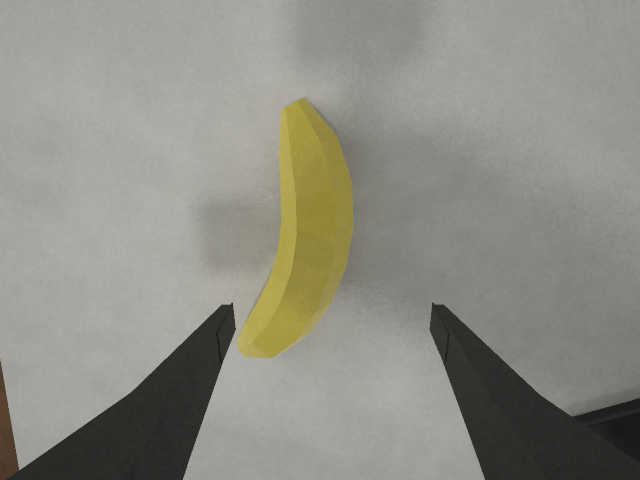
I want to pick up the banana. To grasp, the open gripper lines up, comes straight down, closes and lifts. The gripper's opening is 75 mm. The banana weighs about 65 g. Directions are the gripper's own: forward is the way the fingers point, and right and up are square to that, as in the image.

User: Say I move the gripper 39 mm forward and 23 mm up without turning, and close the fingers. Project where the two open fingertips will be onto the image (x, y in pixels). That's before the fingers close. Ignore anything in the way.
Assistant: (249, 226) and (413, 225)

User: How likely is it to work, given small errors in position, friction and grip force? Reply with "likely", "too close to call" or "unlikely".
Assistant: likely

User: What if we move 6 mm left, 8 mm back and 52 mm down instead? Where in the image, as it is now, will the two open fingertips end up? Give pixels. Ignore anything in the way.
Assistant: (227, 435) and (409, 437)

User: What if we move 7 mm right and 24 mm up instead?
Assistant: (247, 260) and (456, 259)

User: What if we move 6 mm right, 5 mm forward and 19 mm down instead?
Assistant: (255, 347) and (437, 348)

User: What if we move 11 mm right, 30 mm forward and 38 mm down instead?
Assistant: (279, 349) and (432, 350)
